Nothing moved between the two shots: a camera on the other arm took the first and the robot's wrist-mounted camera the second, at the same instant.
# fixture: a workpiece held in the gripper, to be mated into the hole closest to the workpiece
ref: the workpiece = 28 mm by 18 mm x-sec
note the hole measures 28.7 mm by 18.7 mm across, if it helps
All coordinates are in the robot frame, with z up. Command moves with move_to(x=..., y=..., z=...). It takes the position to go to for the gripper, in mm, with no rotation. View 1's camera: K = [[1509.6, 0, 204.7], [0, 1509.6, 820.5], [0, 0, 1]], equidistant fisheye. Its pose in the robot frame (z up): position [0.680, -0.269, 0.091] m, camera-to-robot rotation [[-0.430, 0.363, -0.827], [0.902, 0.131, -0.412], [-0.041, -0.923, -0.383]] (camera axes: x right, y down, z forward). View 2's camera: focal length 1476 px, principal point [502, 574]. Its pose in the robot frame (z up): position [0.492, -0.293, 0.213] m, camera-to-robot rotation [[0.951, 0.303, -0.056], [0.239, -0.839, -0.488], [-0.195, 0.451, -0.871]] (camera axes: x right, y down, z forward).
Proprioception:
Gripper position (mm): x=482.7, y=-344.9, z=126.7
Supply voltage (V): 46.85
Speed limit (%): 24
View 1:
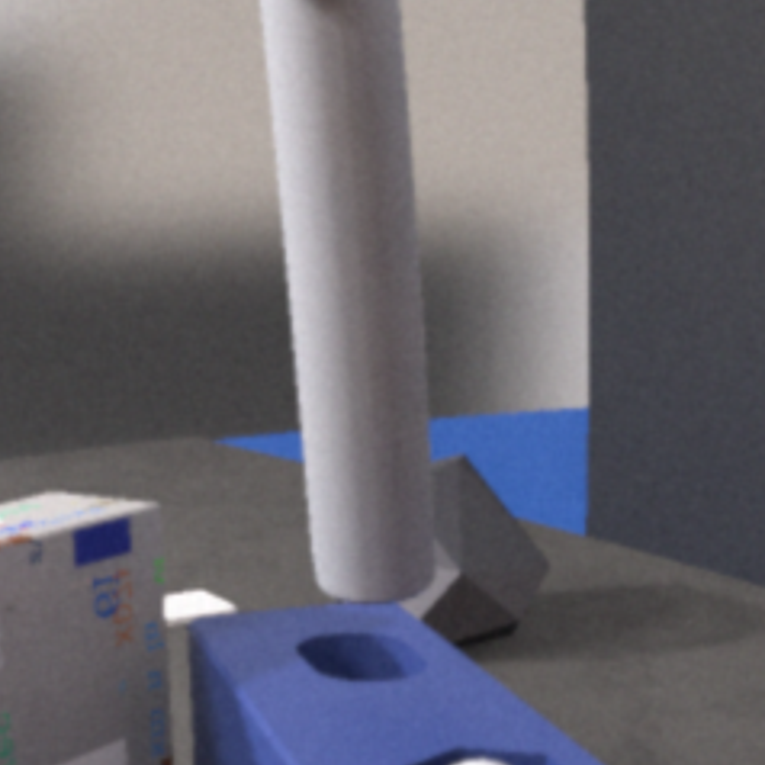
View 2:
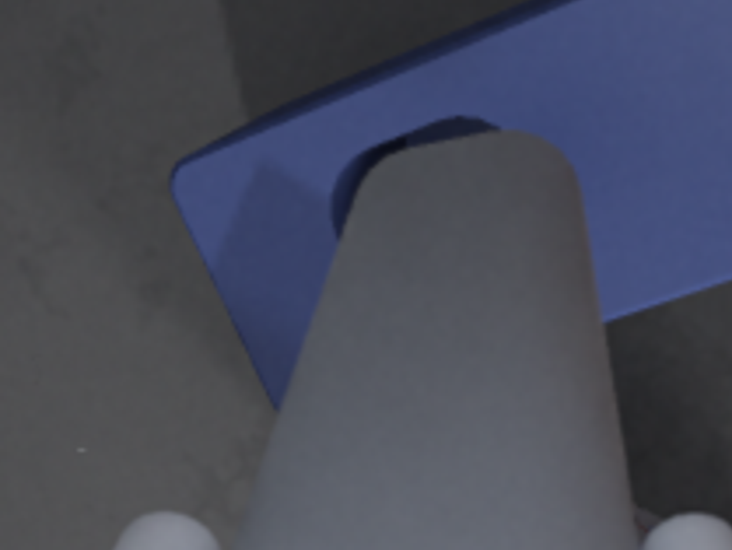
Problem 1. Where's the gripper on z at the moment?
126.7

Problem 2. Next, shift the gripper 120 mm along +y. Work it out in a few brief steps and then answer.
Now at x=482.7, y=-344.9, z=126.7
Move by x=0.0, y=120.0, z=0.0
x: 482.7 + 0.0 = 482.7
y: -344.9 + 120.0 = -224.9
z: 126.7 + 0.0 = 126.7
Answer: move_to(x=482.7, y=-224.9, z=126.7)
